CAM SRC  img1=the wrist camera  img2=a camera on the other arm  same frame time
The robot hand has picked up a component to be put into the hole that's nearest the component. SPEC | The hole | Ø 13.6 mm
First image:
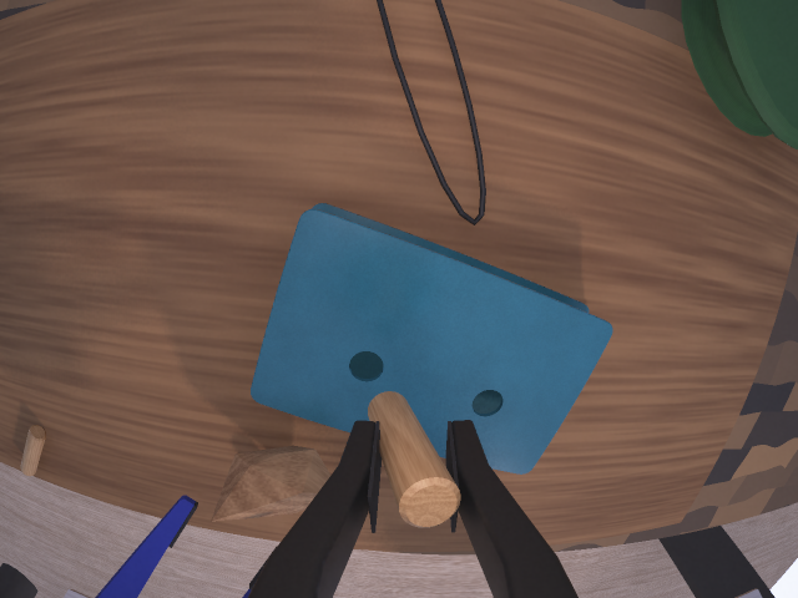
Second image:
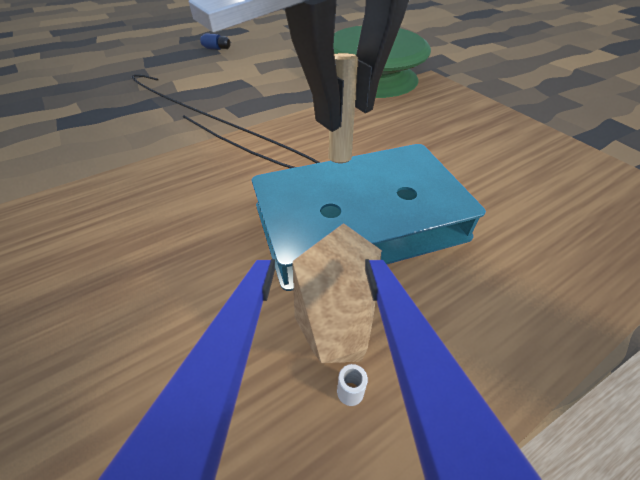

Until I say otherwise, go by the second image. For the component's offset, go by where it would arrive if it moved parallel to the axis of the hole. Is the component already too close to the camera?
No

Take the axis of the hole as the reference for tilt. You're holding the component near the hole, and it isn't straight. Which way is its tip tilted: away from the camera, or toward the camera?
toward

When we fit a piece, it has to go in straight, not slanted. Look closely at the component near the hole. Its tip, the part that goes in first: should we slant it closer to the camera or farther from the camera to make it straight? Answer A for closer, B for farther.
B

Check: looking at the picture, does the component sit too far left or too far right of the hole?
Too far right

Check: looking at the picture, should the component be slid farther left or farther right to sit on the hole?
Farther left

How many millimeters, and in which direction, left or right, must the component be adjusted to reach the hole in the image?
4.3 mm, left
